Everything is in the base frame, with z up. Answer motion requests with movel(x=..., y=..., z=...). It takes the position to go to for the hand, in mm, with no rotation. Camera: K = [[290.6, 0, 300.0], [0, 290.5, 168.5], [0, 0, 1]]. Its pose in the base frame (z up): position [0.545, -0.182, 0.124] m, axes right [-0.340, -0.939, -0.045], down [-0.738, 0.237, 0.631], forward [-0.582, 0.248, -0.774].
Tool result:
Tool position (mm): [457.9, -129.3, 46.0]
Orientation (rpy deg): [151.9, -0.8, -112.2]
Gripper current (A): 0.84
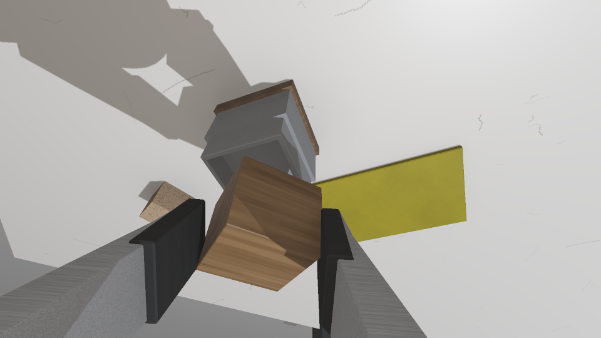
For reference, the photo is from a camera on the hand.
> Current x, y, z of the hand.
[457.9, -129.3, 46.0]
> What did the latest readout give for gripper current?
0.84 A
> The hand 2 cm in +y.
movel(x=457.9, y=-109.3, z=46.0)
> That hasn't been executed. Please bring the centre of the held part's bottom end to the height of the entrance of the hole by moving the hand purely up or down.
movel(x=457.9, y=-129.3, z=30.5)
